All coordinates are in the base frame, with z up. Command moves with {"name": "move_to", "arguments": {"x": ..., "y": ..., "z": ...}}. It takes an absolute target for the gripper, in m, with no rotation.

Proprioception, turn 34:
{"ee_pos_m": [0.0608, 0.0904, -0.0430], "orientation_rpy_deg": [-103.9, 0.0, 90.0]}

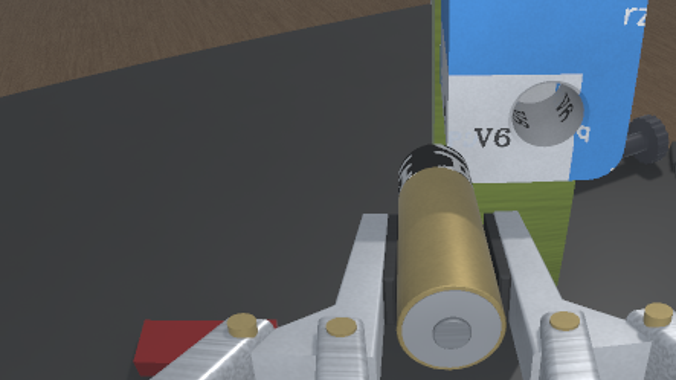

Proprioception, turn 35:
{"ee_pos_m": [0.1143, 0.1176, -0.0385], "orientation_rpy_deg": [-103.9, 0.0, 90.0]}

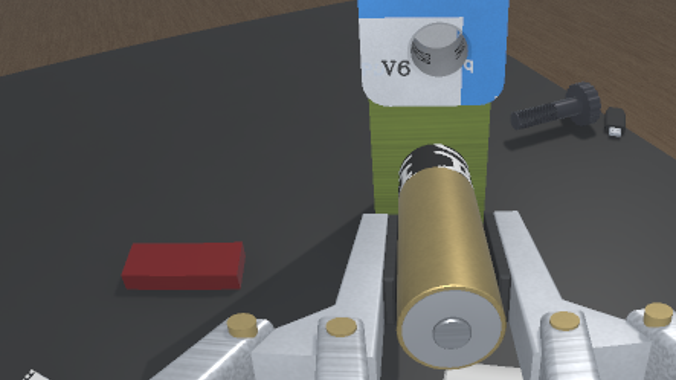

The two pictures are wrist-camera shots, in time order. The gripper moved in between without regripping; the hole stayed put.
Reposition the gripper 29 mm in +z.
{"name": "move_to", "arguments": {"x": 0.1143, "y": 0.1176, "z": -0.0095}}

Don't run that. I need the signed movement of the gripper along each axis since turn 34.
[0.0535, 0.0272, 0.0045]

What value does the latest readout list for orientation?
[-103.9, 0.0, 90.0]

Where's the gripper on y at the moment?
0.1176 m
